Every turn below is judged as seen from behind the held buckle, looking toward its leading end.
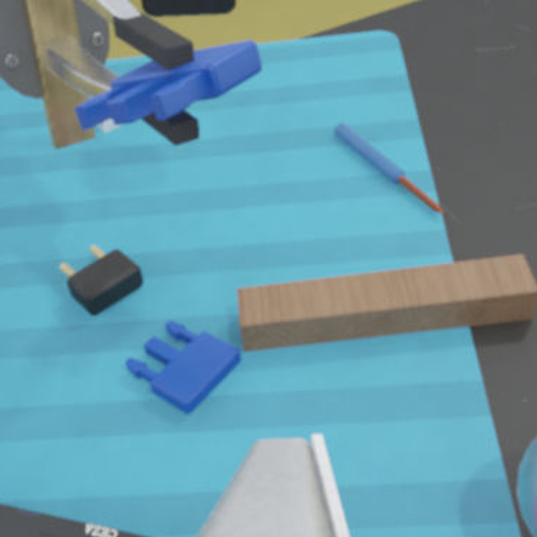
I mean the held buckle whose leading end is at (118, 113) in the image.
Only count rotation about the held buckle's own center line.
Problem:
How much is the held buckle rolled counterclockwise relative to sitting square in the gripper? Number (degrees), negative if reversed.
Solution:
-17

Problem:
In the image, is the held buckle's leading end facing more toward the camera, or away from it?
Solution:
Toward

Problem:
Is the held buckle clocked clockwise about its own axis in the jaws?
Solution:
Yes
